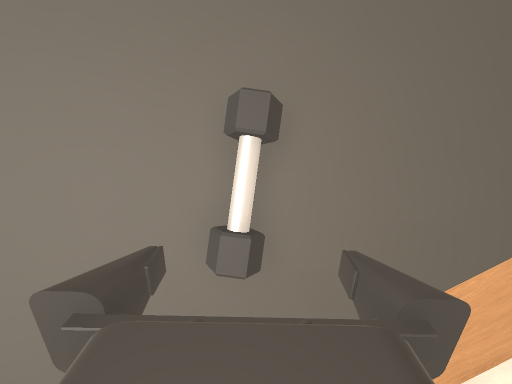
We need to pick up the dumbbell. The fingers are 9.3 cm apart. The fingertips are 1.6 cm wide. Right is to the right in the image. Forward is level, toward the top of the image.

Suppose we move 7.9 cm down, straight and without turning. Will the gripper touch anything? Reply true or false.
false

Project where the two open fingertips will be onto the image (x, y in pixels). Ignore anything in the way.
(200, 232) and (306, 234)

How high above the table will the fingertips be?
7.4 cm
